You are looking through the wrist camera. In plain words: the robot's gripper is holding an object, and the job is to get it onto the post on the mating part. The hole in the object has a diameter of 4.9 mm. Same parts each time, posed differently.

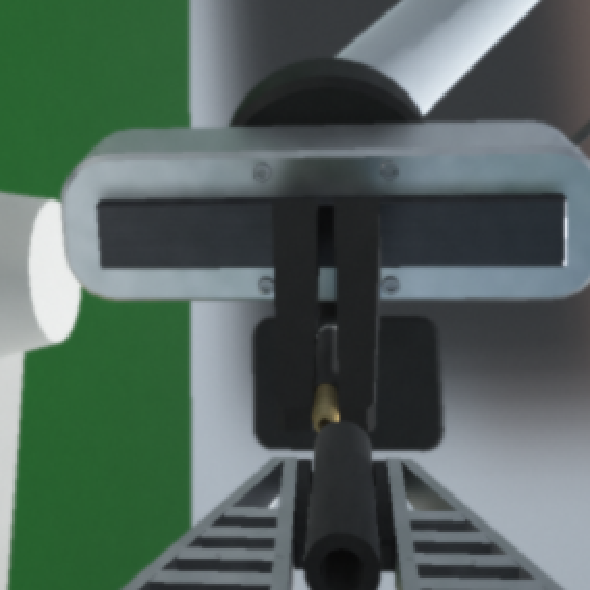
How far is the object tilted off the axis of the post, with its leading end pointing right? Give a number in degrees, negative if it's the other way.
0

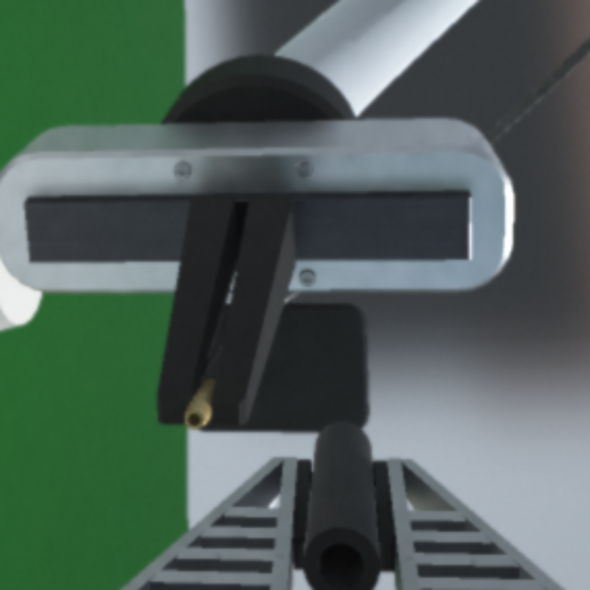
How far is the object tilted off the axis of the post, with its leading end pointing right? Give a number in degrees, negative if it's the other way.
1

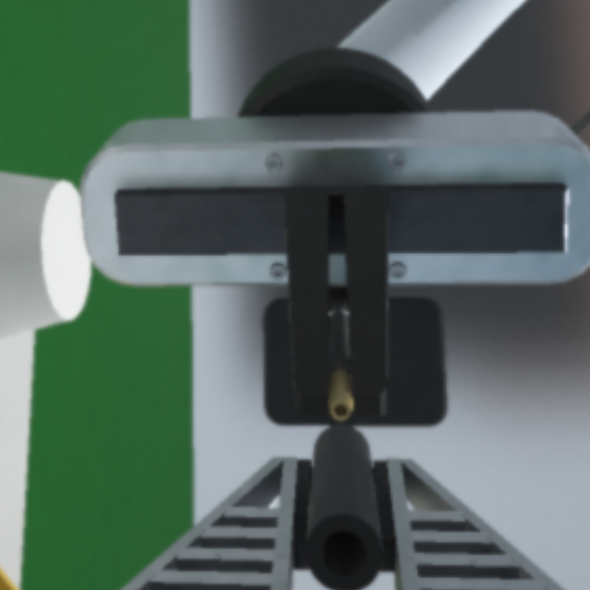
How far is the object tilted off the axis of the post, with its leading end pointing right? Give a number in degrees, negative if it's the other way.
0

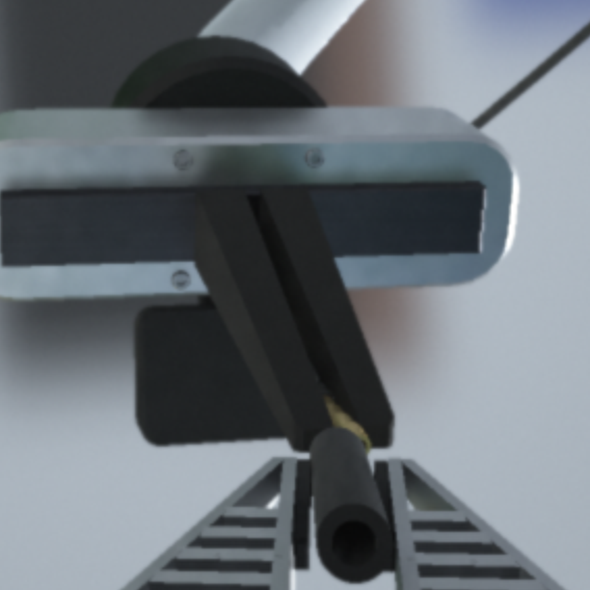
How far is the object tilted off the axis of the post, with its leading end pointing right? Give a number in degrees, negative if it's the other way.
12

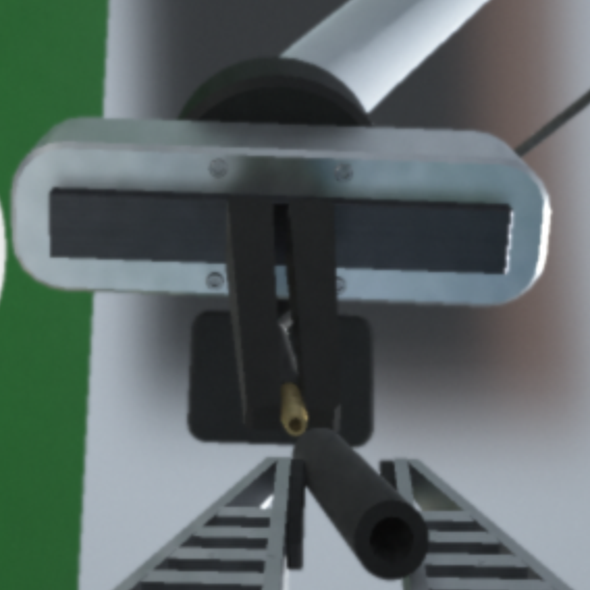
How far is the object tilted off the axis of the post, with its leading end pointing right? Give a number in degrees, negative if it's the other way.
-7

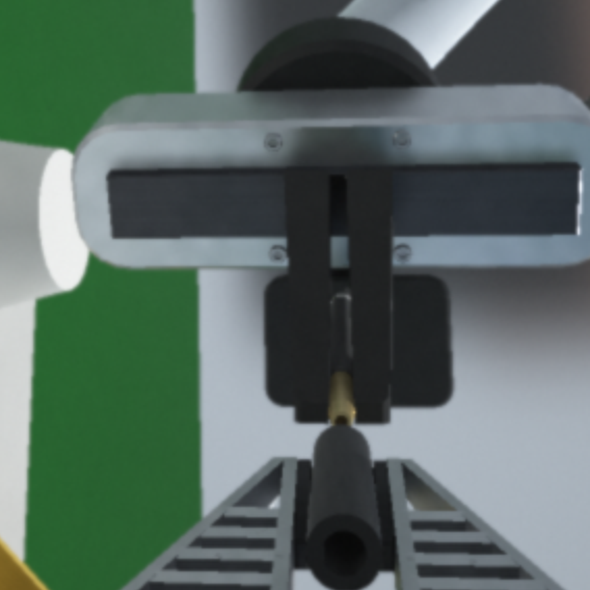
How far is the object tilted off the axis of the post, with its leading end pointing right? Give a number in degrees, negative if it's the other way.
0

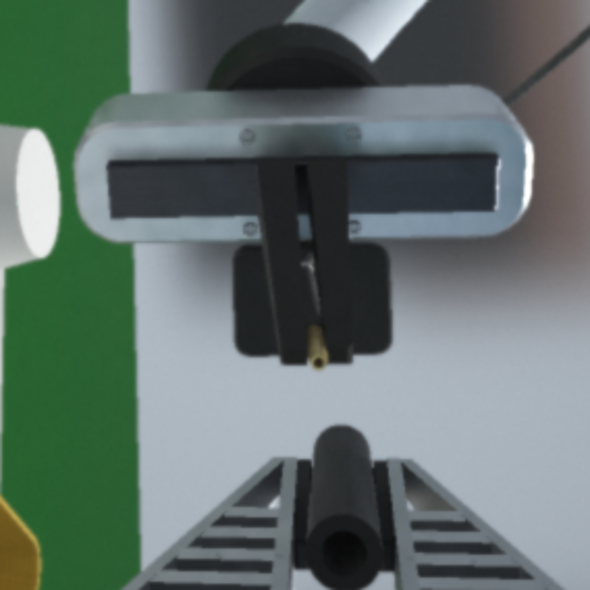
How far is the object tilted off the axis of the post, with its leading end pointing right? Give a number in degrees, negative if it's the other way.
3
